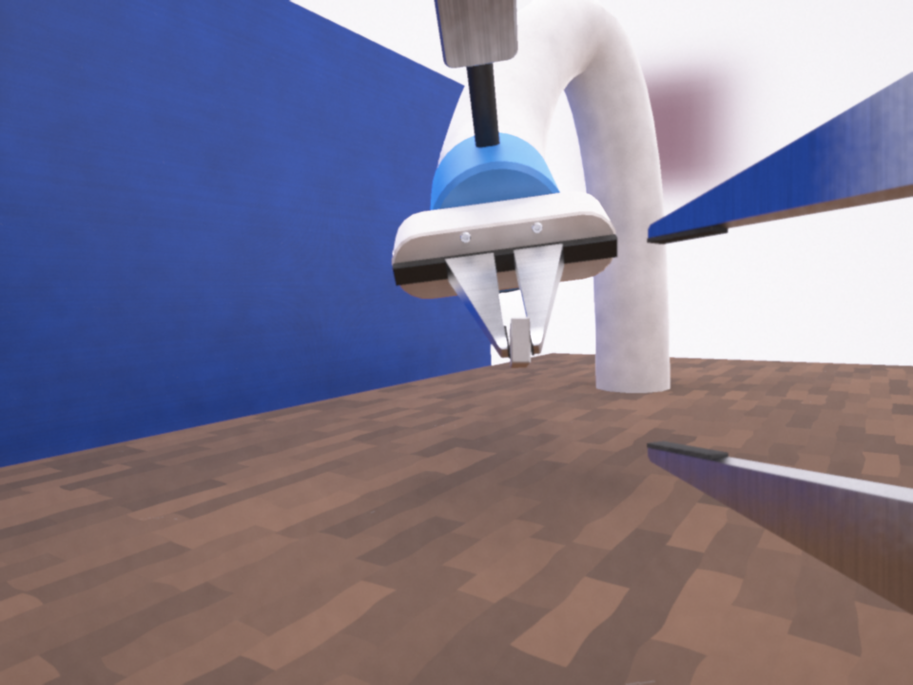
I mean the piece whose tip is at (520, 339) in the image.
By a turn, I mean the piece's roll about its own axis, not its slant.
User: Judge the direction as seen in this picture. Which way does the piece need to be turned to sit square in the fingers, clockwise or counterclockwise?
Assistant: Counterclockwise
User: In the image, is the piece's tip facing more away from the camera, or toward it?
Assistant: Toward
